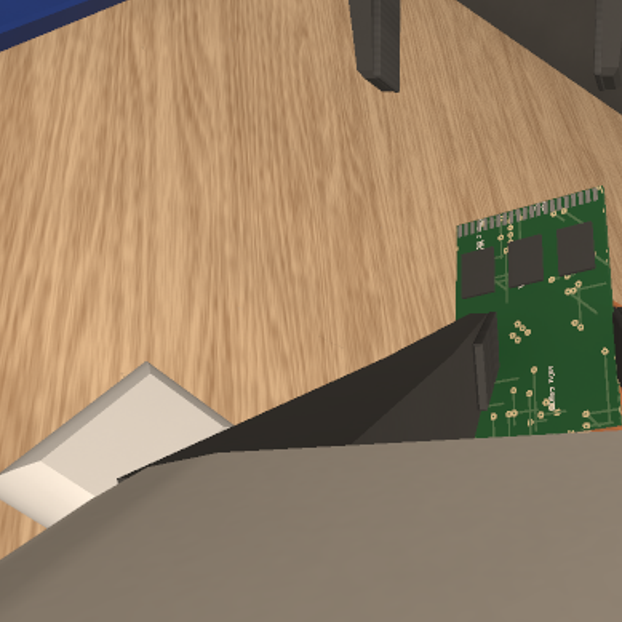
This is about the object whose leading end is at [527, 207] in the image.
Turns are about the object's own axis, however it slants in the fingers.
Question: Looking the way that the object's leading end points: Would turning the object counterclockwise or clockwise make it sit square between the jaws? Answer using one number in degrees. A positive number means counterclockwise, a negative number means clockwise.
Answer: -24
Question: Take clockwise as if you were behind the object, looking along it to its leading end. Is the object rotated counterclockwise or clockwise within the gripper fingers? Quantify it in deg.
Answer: counterclockwise, 24 degrees
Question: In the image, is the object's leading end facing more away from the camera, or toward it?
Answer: away
